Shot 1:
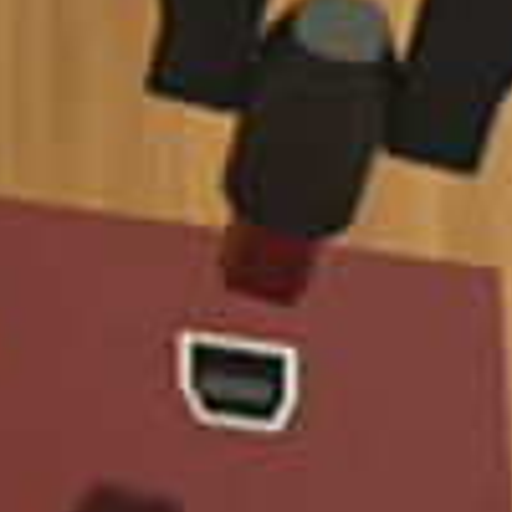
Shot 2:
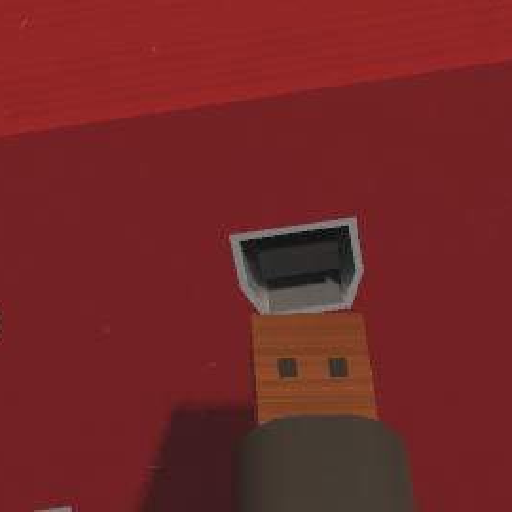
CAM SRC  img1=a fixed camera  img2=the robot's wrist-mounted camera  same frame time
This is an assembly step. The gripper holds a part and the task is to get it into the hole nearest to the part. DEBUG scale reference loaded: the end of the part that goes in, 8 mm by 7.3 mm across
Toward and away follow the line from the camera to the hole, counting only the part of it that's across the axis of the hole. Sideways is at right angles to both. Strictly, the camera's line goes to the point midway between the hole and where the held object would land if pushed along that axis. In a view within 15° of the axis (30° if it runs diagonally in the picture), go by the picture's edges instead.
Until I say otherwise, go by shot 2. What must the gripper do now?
Turn the part 10° counterclockwise, as seen from its back end. Shift the part 3.3 mm away from the camera. Then push it straight in.
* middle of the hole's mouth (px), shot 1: [238, 383]
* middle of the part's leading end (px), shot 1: [263, 270]
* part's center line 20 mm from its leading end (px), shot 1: [309, 124]
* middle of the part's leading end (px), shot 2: [304, 348]
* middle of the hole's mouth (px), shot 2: [300, 270]
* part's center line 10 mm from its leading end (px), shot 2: [315, 452]
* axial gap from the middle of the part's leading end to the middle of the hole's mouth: 12.1 mm
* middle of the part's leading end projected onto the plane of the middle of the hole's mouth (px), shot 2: [293, 239]
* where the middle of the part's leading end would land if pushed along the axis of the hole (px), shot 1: [237, 353]
